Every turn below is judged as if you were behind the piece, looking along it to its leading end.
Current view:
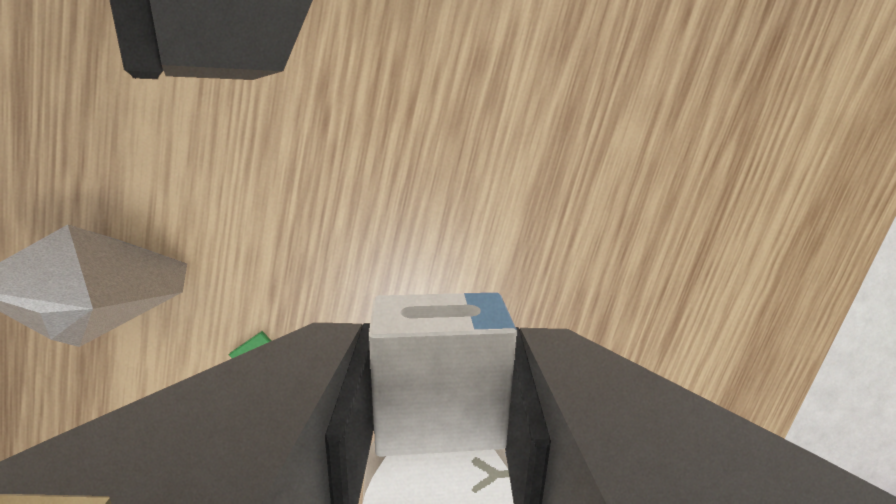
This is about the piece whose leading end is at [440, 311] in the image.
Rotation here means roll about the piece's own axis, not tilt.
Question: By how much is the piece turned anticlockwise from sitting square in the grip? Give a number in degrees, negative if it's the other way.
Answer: -5
